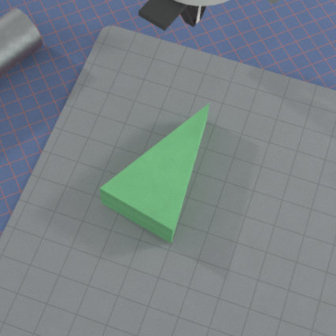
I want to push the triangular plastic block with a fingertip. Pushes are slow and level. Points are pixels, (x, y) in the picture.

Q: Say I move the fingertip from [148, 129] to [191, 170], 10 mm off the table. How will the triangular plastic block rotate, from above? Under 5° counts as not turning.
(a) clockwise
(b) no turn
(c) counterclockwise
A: a
